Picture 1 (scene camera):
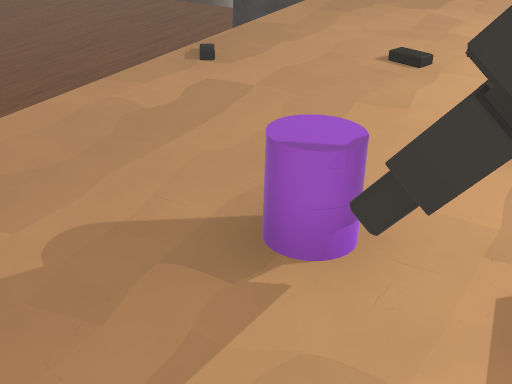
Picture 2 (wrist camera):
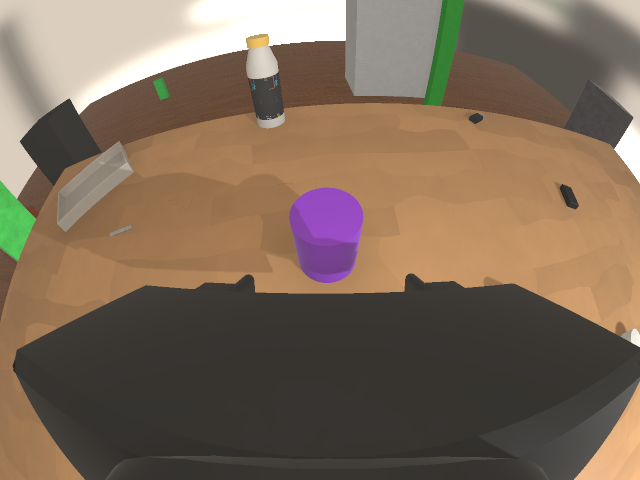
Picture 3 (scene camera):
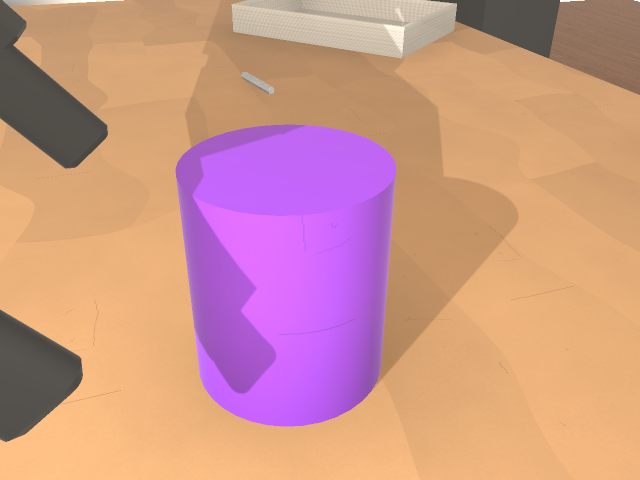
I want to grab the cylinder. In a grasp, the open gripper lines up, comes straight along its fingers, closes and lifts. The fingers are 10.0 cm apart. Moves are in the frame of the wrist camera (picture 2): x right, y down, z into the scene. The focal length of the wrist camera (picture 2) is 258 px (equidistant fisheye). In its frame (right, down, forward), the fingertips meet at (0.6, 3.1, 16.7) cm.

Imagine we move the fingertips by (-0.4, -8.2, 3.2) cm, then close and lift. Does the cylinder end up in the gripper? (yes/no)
no

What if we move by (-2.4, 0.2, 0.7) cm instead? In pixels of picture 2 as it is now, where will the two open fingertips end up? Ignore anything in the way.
(226, 287) and (366, 289)

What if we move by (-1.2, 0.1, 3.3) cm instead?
(251, 280) and (376, 280)

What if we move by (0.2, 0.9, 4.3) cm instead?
(270, 287) and (389, 287)

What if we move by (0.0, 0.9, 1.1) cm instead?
(259, 295) and (398, 295)

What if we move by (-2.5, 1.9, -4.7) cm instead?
(192, 333) and (382, 341)

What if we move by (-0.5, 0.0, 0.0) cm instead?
(248, 286) and (396, 286)

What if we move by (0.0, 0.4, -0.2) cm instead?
(255, 293) and (404, 292)
